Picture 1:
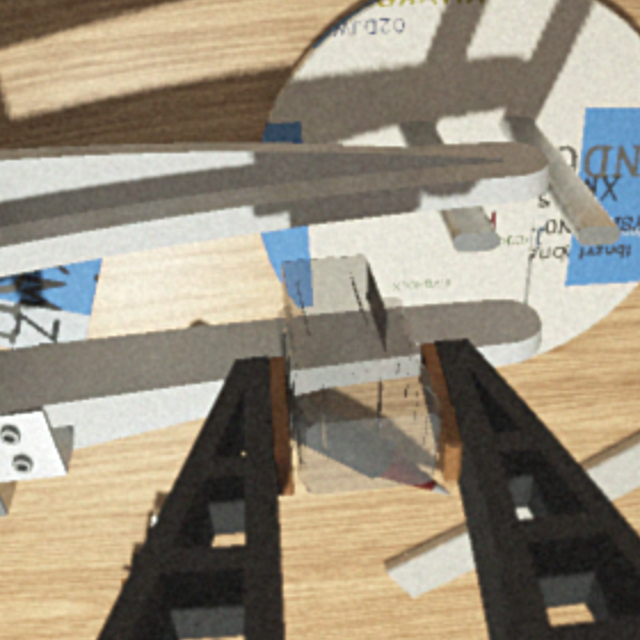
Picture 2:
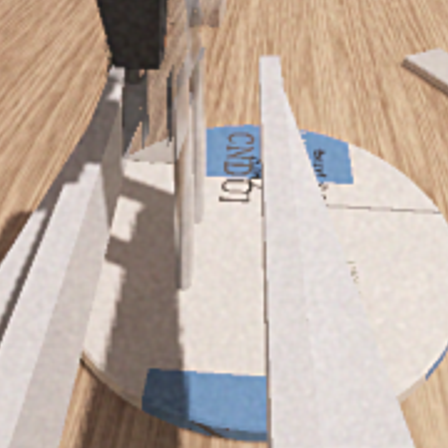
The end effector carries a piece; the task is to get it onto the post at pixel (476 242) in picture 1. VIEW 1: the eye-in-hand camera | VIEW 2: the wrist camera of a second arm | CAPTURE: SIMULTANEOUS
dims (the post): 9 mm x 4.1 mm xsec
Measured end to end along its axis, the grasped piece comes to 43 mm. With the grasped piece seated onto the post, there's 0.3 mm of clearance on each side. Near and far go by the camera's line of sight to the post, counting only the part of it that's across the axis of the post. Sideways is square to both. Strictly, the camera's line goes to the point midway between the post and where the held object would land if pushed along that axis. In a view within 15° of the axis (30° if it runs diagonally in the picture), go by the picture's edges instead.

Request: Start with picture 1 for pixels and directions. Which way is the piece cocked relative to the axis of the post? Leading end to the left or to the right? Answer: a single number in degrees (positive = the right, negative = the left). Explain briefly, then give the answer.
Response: Leading end at (324, 280)
30 mm back along its center line: (355, 393)
If it were straight, that would be at (348, 394)
The difference has a component of 7.4 px to the right
At about 6.93 px/mm, that's 7.4 / 6.93 = 1.1 mm
Its back end leans asin(1.1 / 30) = 2° that way, so its leading end points to the left
Final answer: -2
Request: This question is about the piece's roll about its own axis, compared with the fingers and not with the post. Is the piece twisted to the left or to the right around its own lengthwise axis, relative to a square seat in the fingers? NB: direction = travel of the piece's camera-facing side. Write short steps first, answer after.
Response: Across its leading end, its midline runs from (281, 284) to (366, 277)
Square in the fingers, that would run from (282, 286) to (366, 275)
So it's rolled about 3° to the right
Final answer: Right
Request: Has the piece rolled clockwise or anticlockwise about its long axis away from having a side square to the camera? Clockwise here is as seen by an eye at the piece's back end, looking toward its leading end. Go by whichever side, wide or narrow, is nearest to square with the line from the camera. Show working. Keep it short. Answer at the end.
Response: Across its leading end, its midline runs from (281, 284) to (366, 277)
Square to the camera, that would run from (283, 292) to (365, 269)
So it's rolled about 13° clockwise
Final answer: Clockwise
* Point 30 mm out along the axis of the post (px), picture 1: (524, 340)
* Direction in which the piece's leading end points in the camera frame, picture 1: [-0.05, -0.69, 0.72]
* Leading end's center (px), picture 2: (158, 140)
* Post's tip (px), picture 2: (182, 101)
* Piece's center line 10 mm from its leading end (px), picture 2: (157, 93)
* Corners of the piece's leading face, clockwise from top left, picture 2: (142, 119), (190, 122), (175, 165), (122, 161)
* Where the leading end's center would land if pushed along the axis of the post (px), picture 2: (159, 180)
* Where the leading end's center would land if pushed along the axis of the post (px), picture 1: (318, 253)
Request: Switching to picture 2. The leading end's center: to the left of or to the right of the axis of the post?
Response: Left
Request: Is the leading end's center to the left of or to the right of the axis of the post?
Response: Left
